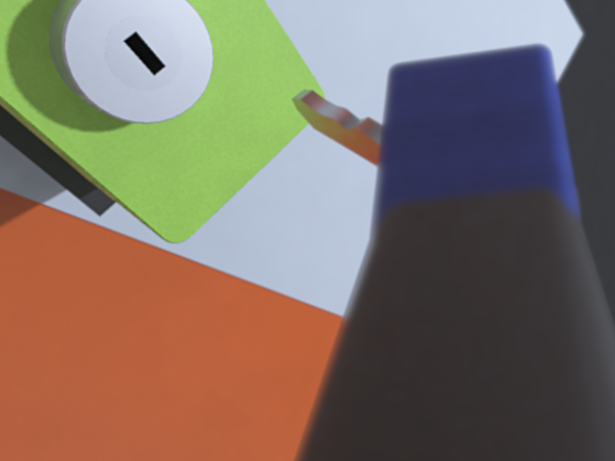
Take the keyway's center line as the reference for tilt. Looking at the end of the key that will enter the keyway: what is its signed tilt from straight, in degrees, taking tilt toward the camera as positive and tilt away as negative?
7°

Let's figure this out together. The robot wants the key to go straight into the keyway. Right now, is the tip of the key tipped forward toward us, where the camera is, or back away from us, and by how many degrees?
Forward toward us, 7 degrees.

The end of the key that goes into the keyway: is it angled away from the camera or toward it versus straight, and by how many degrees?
Toward the camera, 7°

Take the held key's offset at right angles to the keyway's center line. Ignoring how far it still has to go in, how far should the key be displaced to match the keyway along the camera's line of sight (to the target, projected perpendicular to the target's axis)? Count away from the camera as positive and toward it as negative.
-10.1 mm

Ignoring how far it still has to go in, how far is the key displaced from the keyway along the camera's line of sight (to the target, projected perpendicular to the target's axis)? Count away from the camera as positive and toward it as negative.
+10.1 mm

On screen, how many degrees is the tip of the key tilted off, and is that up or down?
8°, up

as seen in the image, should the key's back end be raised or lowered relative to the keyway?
it should be raised.

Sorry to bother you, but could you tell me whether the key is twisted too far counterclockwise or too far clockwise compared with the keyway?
Clockwise

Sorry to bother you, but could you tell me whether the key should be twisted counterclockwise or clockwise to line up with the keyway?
Counterclockwise

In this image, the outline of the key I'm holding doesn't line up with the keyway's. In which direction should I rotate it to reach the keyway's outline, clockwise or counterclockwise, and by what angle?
Counterclockwise, 5°.
